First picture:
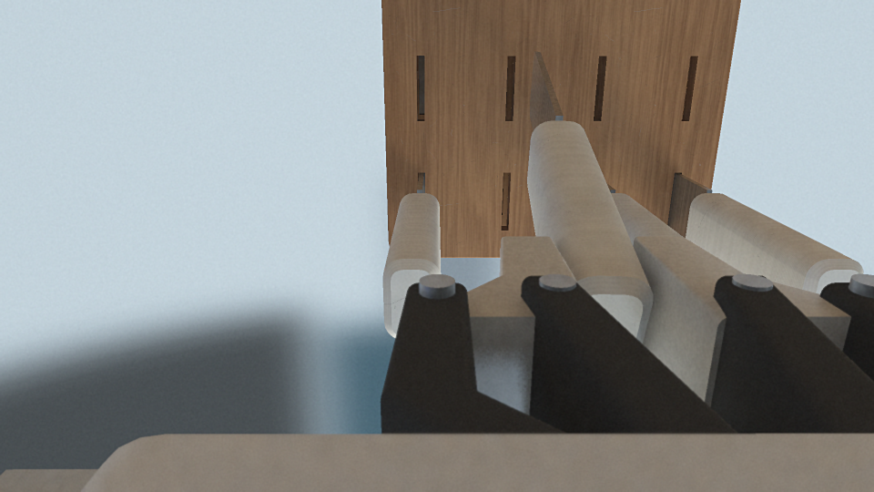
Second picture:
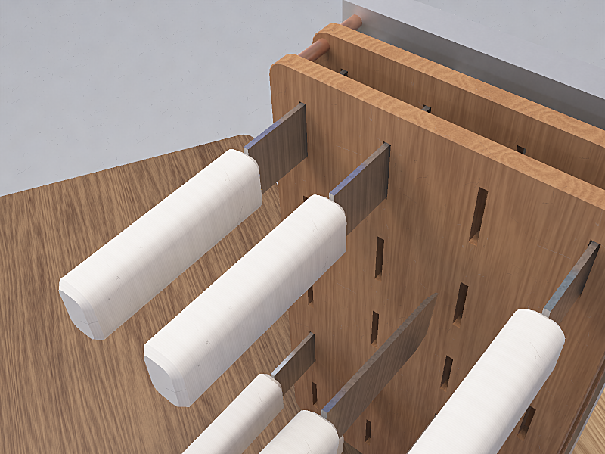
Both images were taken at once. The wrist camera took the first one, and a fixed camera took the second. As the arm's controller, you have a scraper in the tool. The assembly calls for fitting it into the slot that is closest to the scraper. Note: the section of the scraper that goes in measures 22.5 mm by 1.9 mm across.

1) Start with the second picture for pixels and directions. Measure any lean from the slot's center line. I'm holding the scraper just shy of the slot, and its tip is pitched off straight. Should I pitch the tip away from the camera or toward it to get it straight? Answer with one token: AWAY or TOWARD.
TOWARD

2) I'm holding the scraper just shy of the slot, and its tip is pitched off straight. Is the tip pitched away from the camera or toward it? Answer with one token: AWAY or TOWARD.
AWAY

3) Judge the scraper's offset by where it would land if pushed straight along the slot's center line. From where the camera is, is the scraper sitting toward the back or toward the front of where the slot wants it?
back

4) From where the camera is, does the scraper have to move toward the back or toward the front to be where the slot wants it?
front

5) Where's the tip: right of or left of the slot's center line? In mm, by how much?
left, 6 mm

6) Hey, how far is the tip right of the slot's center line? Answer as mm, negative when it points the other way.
-6

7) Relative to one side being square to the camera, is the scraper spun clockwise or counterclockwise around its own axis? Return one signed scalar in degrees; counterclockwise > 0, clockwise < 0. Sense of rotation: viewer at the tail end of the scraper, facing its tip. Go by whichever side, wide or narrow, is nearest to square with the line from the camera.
19

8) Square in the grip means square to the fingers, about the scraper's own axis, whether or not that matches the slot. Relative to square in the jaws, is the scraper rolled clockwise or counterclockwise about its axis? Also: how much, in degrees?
0°
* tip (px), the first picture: (533, 78)
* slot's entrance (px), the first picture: (510, 89)
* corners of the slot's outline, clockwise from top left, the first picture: (507, 55), (515, 55), (513, 121), (505, 121)
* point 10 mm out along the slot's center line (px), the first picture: (513, 90)
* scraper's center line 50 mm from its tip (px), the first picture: (547, 130)
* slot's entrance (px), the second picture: (460, 305)
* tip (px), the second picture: (431, 313)
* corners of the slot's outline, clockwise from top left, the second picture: (460, 281), (468, 286), (459, 328), (452, 324)
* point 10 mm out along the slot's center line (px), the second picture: (444, 324)
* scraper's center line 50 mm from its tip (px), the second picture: (354, 398)
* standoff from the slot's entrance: 6 mm
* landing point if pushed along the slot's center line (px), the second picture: (440, 302)
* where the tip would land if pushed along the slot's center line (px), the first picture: (530, 77)

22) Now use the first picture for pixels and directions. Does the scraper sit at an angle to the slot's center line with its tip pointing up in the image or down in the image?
up
